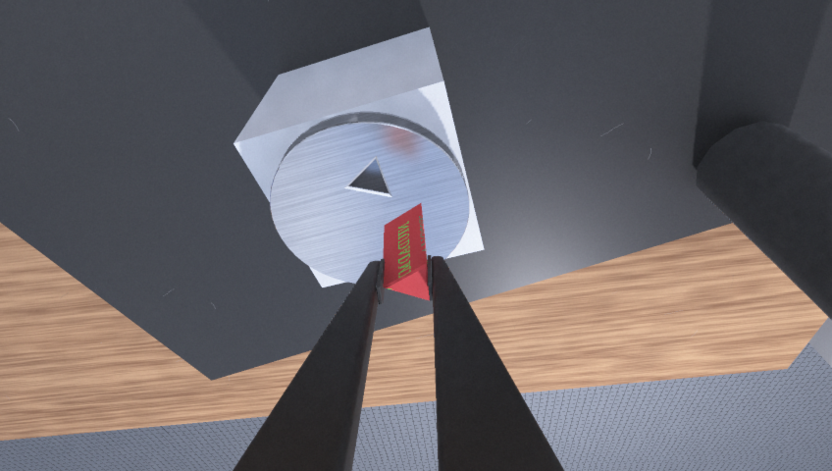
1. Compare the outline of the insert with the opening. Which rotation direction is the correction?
Counterclockwise
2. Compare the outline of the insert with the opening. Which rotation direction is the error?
Clockwise
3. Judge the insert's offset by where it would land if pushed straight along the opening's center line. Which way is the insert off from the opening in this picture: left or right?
right
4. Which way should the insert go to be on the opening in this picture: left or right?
left
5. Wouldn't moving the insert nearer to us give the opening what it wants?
No
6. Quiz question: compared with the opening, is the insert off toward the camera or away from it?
Toward it
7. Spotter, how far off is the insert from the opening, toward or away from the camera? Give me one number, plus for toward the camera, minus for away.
+1.5 mm
